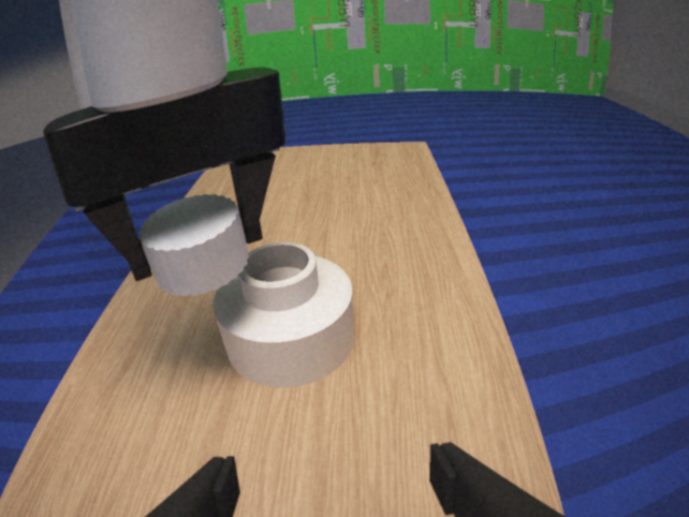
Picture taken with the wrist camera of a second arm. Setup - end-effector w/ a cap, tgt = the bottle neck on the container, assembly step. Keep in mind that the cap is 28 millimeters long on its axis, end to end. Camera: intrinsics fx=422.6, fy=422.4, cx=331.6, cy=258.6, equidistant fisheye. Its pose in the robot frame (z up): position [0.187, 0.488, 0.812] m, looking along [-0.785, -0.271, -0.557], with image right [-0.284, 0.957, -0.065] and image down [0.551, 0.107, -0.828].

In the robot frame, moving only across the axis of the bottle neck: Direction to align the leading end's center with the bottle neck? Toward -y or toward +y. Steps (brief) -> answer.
Move to the right ≈ 42.5 mm, along [-0.56, 0.83, 0.00]
Move away from the viewer ≈ 11.1 mm, along [-0.83, -0.56, 0.00]
y: 42.5 × 0.83 + 11.1 × -0.56 = 29.1 mm
Final answer: +y
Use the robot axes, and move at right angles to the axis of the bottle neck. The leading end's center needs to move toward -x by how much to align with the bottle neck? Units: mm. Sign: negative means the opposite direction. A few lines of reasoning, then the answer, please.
Move to the right ≈ 42.5 mm, along [-0.56, 0.83, 0.00]
Move away from the viewer ≈ 11.1 mm, along [-0.83, -0.56, 0.00]
x: 42.5 × -0.56 + 11.1 × -0.83 = -33.0 mm
Final answer: 33.0
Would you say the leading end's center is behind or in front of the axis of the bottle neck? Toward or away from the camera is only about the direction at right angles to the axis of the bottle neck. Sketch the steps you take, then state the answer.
Leading end at [201, 263], bottle neck at [276, 262]
Gap along the axis ≈ 17.5 mm
Pushed straight on, it lands at [208, 288]
Its miss has a component of 10.7 px toward the viewer
Scale that way ≈ 0.96 px/mm
Offset = 10.7 / 0.96 = 11.1 mm
Final answer: in front
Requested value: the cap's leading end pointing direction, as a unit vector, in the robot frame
[-0.06, 0.00, -1.00]
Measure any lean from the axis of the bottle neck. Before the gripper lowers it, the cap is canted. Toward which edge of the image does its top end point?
Left
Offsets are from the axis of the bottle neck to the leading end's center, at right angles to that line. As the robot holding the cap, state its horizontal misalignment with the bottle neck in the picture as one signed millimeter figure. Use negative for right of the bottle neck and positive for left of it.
+42.5 mm
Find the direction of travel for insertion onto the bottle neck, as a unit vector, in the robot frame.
[0.00, 0.00, -1.00]
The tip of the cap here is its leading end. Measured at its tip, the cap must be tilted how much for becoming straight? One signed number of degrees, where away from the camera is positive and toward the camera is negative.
-3°
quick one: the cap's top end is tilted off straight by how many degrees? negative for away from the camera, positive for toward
+3°
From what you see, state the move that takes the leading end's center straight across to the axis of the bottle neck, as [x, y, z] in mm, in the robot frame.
[-32.9, 29.1, 0.0]
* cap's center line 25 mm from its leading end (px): [189, 225]
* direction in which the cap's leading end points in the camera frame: [0.08, 0.80, 0.60]
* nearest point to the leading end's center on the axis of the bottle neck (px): [272, 237]
